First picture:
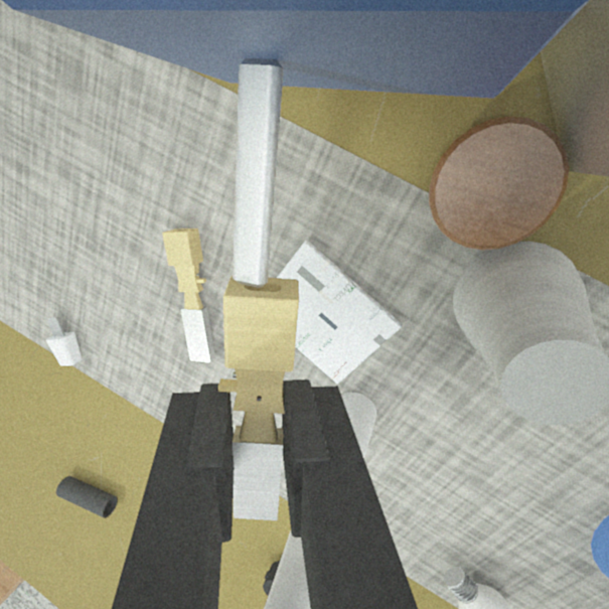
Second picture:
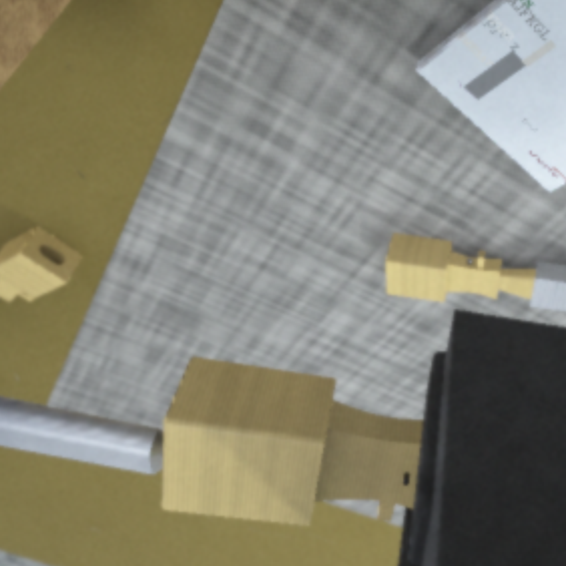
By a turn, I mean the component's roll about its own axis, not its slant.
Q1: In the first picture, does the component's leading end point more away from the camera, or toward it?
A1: toward

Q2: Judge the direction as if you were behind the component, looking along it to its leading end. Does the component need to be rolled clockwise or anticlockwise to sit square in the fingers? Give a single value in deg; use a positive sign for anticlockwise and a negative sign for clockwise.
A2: -6

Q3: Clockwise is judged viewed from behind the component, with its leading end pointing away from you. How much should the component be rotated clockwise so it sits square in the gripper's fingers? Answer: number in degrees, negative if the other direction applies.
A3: 6
